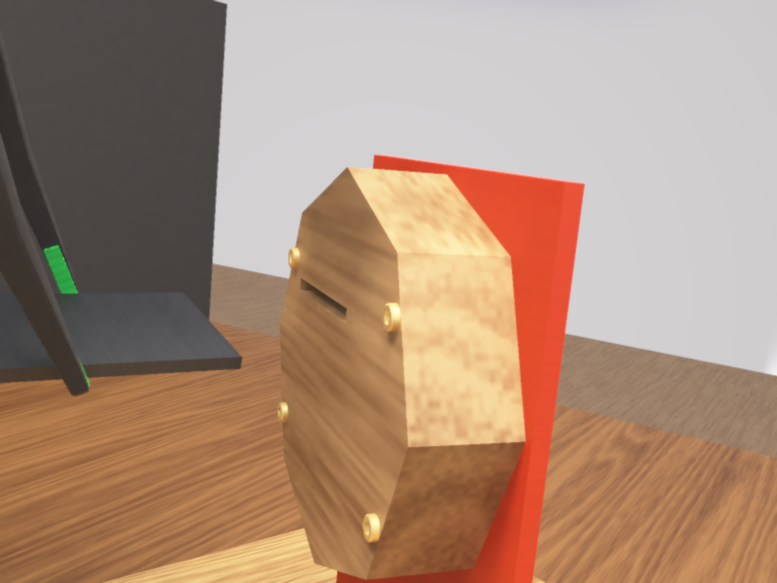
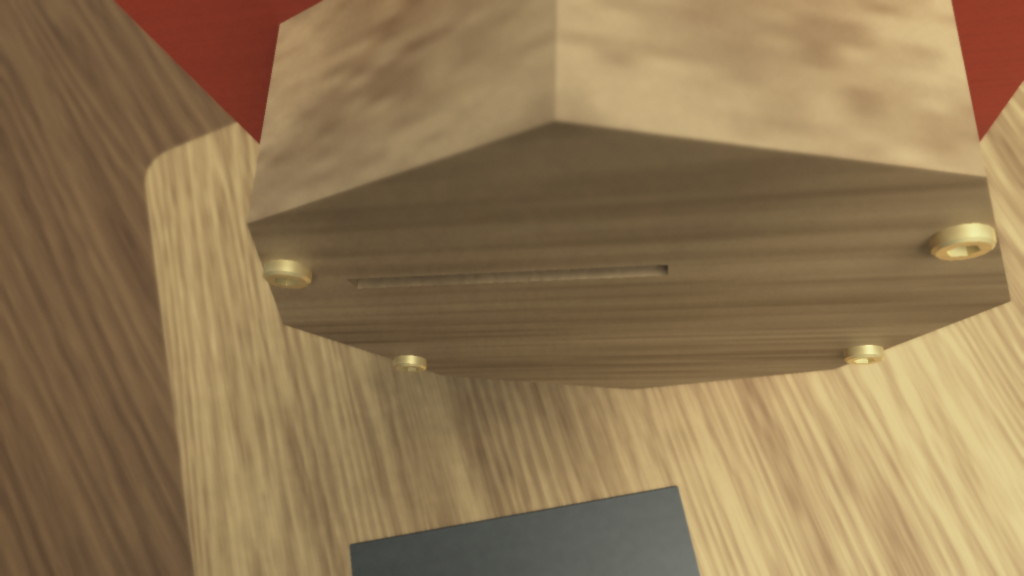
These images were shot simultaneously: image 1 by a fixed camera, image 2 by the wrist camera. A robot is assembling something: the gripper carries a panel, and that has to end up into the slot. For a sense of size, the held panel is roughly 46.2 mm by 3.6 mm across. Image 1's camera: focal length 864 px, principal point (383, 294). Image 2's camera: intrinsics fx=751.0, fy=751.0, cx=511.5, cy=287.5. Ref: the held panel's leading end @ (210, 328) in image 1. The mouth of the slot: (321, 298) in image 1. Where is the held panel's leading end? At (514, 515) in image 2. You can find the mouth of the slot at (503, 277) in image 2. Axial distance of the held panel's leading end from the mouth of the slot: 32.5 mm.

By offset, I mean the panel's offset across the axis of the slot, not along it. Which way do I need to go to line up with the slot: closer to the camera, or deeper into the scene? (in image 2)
Closer to the camera.
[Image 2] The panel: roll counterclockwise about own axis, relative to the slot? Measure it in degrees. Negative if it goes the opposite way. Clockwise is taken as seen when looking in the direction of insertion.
-10
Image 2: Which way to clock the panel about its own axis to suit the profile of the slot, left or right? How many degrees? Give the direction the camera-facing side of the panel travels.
10° left
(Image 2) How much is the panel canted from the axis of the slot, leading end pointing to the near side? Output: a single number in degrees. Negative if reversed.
-3
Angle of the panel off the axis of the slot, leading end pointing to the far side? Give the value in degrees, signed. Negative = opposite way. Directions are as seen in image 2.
+3
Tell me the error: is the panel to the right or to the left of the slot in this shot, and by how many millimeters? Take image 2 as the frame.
To the right, 2.9 millimeters
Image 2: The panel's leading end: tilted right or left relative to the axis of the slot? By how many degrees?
11° left
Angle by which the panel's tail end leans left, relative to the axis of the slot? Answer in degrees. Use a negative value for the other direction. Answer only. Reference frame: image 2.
-11
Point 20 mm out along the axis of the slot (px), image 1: (255, 297)
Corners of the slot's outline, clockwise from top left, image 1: (300, 277), (346, 308), (345, 323), (299, 290)
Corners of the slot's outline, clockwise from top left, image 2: (346, 279), (667, 264), (668, 275), (357, 288)
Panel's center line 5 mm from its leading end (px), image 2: (521, 552)
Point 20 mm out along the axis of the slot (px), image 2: (497, 415)
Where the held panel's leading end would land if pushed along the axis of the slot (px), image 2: (521, 297)
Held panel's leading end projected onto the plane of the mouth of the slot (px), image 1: (319, 328)
